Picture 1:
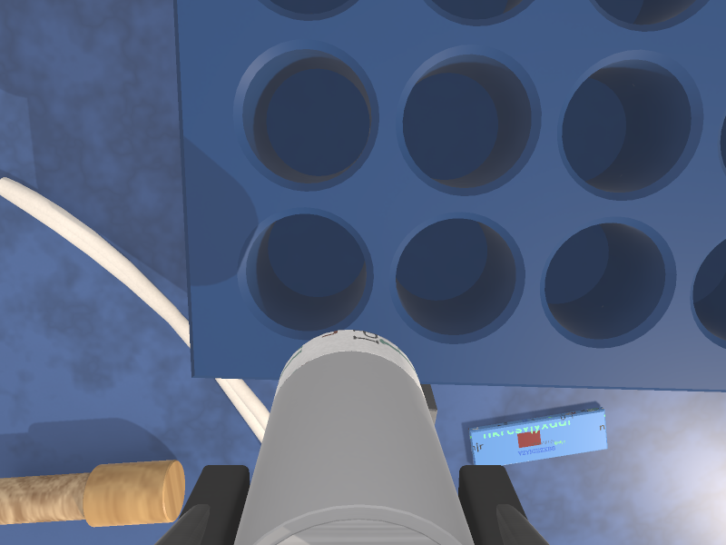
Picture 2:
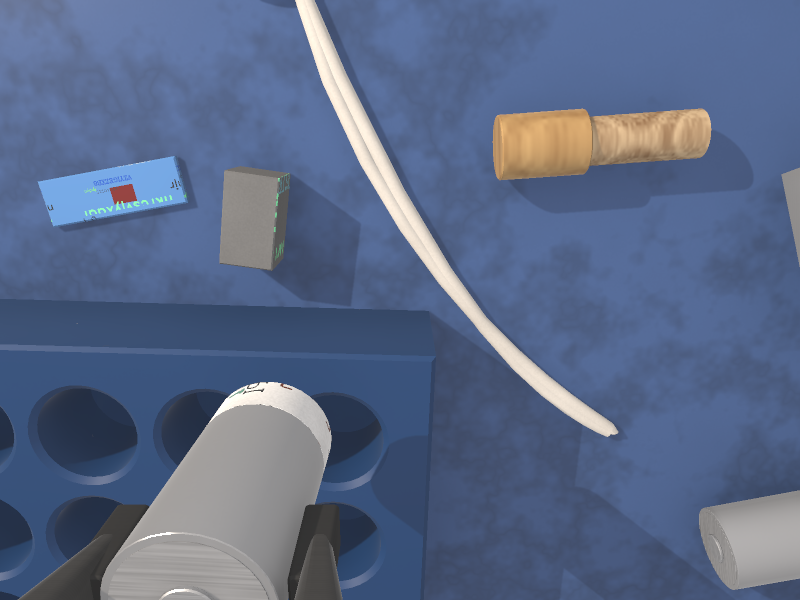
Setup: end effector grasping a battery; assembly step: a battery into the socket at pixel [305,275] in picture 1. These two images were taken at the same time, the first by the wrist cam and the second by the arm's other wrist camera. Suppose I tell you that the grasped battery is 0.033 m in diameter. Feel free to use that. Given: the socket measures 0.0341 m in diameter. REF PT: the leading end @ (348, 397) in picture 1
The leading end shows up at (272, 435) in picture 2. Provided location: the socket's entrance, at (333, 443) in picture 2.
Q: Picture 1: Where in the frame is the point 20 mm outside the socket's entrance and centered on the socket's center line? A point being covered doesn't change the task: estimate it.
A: (296, 295)

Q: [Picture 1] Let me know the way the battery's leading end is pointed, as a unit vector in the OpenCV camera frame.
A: [-0.04, -0.22, 0.97]

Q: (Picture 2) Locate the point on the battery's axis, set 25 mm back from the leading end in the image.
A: (247, 489)

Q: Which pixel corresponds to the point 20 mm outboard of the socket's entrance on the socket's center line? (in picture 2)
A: (326, 476)

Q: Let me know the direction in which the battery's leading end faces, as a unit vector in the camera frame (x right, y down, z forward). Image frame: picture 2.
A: [0.04, -0.30, 0.95]

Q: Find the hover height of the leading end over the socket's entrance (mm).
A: 31.6

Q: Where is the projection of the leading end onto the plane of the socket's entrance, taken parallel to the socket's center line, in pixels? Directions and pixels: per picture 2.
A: (292, 386)

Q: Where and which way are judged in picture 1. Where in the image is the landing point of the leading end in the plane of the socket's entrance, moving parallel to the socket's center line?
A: (351, 346)

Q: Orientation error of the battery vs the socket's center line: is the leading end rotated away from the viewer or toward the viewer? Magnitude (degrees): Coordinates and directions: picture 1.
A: 1.1° away

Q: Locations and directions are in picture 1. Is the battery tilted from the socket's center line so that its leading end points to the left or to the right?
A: left

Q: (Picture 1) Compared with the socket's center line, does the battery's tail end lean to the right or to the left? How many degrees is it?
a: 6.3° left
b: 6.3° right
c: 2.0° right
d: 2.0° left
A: c

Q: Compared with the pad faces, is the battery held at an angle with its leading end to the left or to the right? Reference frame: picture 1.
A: left

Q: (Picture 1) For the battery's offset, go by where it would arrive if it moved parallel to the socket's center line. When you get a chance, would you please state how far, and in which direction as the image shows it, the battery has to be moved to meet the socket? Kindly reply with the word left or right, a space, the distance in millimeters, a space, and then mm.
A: left 16.8 mm

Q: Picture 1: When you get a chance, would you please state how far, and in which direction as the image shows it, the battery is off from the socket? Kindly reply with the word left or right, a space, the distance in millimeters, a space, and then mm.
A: right 16.8 mm

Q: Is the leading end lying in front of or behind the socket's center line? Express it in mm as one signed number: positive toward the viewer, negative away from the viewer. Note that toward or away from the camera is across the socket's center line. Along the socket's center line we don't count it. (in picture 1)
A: -18.0

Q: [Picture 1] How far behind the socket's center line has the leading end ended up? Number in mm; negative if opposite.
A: 18.0

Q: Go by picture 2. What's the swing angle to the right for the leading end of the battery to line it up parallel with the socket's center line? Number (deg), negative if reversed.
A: -1.9
